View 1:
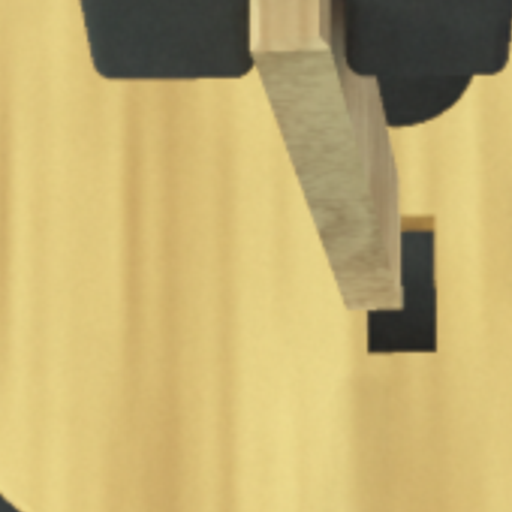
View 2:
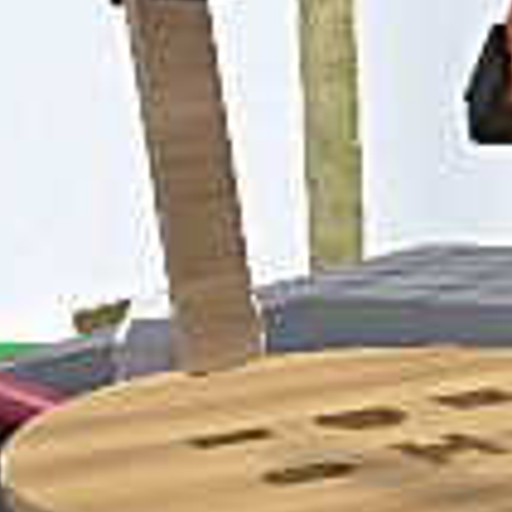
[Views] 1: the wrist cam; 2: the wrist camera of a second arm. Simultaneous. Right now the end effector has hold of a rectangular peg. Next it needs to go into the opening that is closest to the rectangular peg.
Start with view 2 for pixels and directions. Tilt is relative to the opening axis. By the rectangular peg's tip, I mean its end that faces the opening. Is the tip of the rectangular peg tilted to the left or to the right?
The tip is tilted to the right.

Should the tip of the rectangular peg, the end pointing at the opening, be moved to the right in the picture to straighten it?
No

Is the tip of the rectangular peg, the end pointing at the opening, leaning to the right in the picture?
Yes

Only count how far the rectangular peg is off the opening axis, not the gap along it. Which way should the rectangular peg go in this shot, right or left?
It should go right.

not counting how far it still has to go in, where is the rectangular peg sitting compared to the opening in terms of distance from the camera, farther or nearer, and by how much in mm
farther, 1.7 mm

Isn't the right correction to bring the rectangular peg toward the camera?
Yes

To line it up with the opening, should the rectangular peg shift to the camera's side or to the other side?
the camera's side
